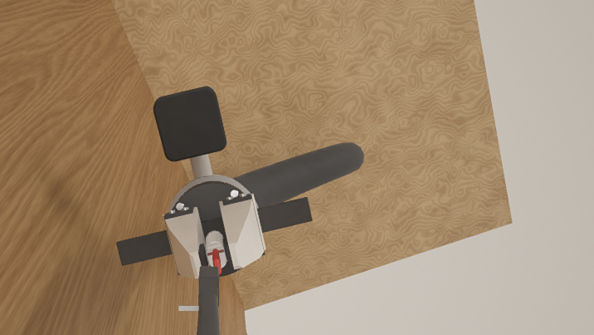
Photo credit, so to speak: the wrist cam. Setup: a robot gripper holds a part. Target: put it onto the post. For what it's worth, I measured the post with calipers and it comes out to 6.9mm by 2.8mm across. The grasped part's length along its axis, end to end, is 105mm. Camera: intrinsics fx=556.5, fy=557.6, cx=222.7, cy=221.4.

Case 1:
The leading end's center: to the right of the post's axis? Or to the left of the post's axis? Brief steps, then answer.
Leading end at (208, 280), post at (217, 267)
Gap along the axis ≈ 4.2 mm
Pushed straight on, it lands at (208, 278)
Its miss has a component of 8.2 px to the left
Scale that way ≈ 2.39 px/mm
Offset = 8.2 / 2.39 = 3.4 mm
So: Left
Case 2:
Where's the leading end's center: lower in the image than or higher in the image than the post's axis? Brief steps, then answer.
Leading end at (208, 280), post at (217, 267)
Gap along the axis ≈ 4.2 mm
Pushed straight on, it lands at (208, 278)
Its miss has a component of 10.8 px toward the bottom of the picture
Scale that way ≈ 2.35 px/mm
Offset = 10.8 / 2.35 = 4.6 mm
So: Lower
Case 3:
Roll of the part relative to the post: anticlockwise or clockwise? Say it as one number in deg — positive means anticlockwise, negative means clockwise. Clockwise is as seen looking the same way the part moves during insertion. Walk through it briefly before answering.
Across its leading end, its midline runs from (199, 280) to (218, 280)
Matched to the post, that would run from (199, 282) to (218, 278)
So it's rolled about 14° clockwise
So: -14
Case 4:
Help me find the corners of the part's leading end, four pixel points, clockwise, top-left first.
(199, 265), (218, 266), (218, 294), (199, 294)
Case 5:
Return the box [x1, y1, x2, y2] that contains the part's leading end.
[199, 265, 218, 294]
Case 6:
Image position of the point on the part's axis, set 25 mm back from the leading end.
(208, 294)
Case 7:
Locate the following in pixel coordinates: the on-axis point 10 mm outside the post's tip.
(217, 272)
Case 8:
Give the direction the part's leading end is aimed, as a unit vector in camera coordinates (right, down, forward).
[-0.02, -0.11, 0.99]
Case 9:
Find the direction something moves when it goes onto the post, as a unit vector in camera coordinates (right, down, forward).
[-0.02, -0.11, 0.99]
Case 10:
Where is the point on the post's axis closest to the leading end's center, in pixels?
(217, 269)
